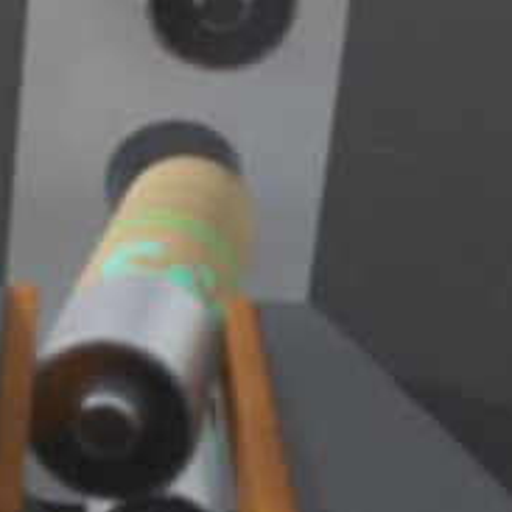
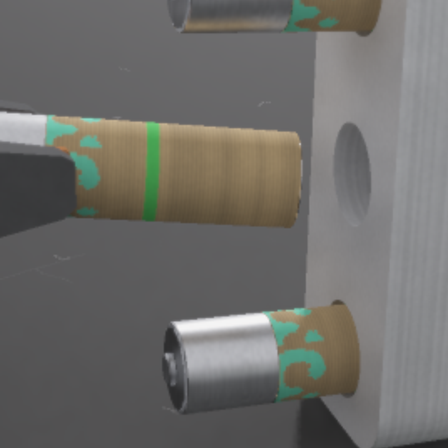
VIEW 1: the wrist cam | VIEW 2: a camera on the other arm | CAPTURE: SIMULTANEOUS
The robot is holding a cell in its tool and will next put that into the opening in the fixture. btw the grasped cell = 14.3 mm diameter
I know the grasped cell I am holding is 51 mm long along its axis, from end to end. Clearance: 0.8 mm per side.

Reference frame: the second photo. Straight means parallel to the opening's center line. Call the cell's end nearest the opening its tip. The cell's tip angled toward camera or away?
toward
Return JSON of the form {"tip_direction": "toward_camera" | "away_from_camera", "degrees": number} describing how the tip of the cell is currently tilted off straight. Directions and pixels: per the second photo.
{"tip_direction": "toward_camera", "degrees": 9}
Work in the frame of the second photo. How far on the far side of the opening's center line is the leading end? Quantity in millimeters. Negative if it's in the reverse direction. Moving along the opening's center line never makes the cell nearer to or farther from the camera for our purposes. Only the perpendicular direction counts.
-1.1
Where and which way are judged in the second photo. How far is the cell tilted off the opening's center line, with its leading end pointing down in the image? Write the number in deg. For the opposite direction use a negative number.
7
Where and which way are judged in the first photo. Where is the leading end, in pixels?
[189, 219]
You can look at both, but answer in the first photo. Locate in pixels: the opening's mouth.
[174, 185]
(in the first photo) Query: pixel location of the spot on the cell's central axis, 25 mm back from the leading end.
[155, 304]
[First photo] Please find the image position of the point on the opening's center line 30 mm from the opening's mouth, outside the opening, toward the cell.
[189, 303]
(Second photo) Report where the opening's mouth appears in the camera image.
[351, 174]
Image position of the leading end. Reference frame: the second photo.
[294, 180]
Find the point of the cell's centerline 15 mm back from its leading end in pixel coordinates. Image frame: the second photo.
[192, 174]
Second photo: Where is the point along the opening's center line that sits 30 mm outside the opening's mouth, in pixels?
[155, 186]
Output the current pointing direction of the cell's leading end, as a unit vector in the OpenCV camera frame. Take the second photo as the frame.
[0.96, 0.04, 0.28]
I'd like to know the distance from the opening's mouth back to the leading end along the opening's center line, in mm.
9.5
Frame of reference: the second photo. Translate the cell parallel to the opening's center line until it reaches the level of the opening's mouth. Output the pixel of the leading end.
[354, 176]
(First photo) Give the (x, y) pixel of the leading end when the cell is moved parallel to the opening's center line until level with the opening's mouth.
[185, 186]
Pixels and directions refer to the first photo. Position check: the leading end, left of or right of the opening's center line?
Right
